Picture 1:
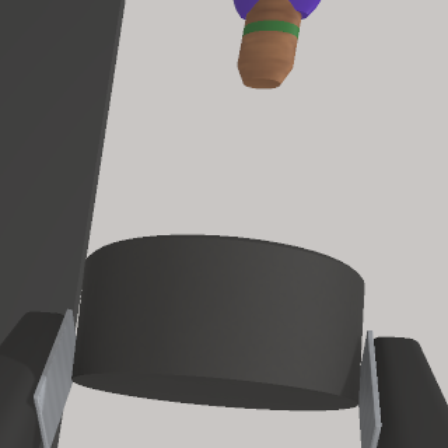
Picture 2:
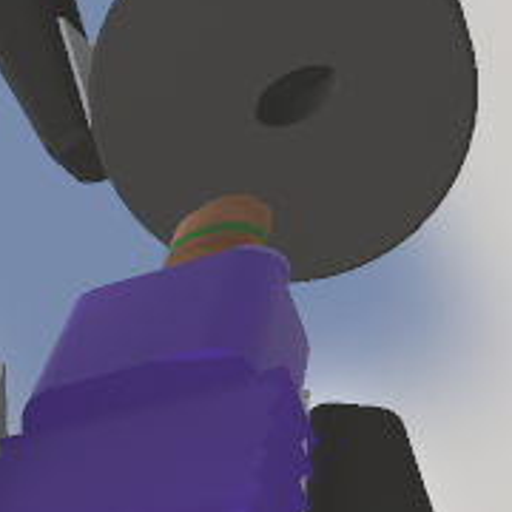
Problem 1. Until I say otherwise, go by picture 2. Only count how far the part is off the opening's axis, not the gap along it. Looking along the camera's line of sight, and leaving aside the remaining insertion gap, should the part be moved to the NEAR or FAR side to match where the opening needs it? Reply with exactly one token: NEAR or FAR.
NEAR

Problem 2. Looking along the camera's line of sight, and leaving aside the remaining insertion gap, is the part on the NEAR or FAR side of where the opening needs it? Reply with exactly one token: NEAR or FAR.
FAR

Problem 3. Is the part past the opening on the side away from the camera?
Yes

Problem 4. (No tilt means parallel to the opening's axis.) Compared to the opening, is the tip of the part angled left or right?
Right.

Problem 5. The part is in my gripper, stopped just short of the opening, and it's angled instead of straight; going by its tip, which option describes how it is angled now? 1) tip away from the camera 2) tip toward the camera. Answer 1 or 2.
2

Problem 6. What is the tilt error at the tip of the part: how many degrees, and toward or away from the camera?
5.4° toward the camera

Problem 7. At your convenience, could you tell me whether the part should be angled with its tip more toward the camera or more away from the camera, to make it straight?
Away

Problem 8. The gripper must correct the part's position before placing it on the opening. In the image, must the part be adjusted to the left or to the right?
To the right

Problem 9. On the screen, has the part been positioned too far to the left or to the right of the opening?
It has been positioned too far to the left.

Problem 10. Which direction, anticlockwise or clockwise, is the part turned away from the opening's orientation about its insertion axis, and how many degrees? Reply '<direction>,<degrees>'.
clockwise,11.2

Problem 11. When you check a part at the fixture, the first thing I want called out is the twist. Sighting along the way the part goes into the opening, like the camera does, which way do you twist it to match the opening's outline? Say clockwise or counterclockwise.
counterclockwise
